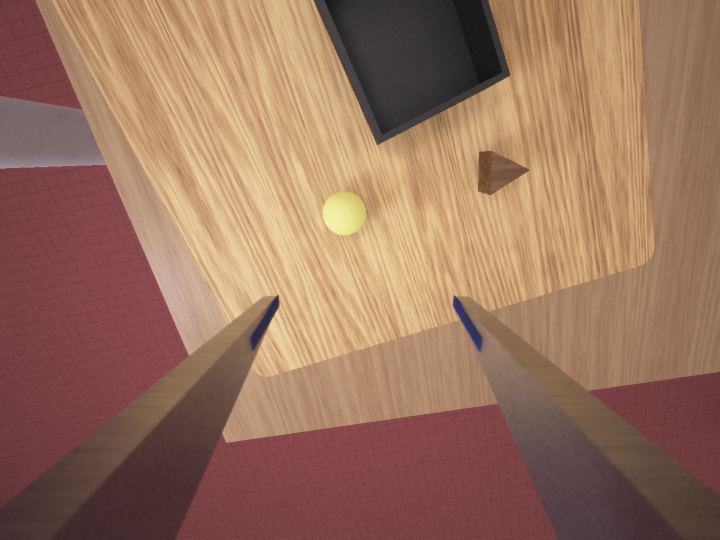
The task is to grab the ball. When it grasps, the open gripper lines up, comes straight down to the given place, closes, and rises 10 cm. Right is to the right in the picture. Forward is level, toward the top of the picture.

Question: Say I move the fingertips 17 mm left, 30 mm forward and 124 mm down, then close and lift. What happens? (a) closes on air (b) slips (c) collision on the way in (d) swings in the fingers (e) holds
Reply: b

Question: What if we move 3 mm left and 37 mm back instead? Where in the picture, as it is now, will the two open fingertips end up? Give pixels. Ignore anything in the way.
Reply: (279, 368) and (439, 369)

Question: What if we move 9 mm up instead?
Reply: (274, 308) and (458, 309)
